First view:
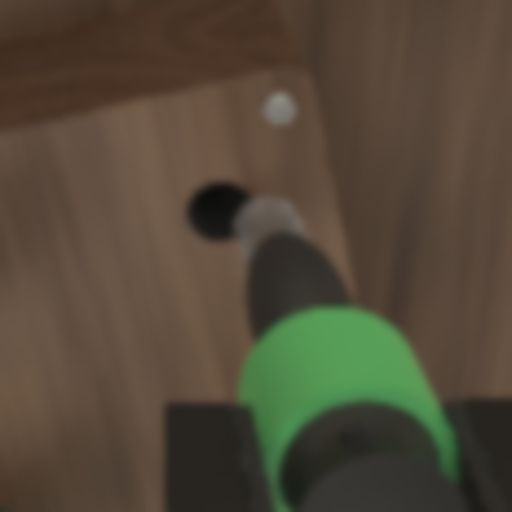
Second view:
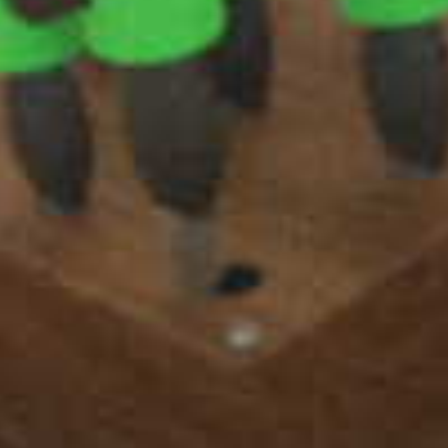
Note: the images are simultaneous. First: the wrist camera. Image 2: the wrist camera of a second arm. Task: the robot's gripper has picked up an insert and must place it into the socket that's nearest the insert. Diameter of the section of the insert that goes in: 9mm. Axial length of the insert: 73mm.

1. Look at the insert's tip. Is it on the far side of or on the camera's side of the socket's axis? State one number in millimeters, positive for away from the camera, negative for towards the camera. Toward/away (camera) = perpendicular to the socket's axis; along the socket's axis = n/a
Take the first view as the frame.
2

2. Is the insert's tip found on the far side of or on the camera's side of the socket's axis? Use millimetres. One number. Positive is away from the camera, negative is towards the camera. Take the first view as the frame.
2

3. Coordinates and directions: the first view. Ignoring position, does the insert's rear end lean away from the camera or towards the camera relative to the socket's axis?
towards

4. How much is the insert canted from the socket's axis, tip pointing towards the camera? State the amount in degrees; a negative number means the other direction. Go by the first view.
-2.3

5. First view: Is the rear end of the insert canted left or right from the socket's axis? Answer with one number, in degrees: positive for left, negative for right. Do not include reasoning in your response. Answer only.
-1.4

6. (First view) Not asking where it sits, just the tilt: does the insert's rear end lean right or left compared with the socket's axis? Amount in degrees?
right, 1.4°
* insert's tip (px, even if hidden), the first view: [262, 214]
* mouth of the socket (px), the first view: [220, 211]
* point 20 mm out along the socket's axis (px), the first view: [238, 282]
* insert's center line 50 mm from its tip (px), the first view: [334, 404]
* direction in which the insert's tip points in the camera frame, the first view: [-0.04, -0.27, 0.96]
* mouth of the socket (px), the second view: [232, 279]
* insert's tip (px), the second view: [200, 289]
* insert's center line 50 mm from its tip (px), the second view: [152, 11]
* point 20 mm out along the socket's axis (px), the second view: [214, 172]
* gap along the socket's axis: 1 mm
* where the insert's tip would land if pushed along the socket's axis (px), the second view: [200, 293]
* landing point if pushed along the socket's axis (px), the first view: [262, 211]

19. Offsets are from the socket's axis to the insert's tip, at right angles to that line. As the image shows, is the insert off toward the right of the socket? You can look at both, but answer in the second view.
No

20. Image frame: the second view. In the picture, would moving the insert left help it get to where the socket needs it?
No
